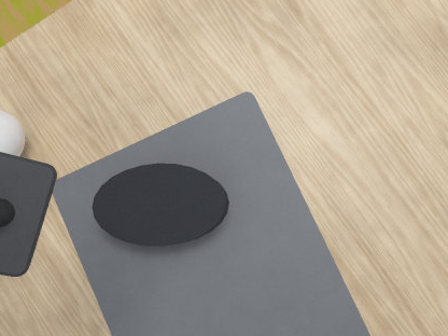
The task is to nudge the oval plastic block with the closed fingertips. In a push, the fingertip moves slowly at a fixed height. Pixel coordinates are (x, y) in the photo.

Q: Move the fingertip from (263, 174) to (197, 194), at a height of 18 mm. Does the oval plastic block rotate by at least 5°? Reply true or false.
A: false
